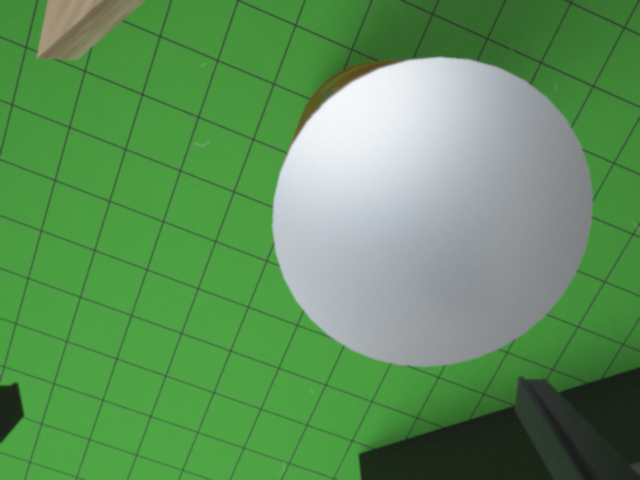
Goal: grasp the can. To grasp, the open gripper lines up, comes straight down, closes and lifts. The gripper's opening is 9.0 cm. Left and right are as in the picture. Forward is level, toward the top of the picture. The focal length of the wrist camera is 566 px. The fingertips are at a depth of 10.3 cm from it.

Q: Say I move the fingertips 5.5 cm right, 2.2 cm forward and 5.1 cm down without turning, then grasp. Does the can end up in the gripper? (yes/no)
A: no

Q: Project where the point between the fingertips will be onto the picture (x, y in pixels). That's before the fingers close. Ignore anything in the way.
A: (497, 209)

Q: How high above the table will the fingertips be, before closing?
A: 9.4 cm

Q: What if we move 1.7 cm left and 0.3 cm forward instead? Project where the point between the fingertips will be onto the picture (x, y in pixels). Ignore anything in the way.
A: (172, 381)
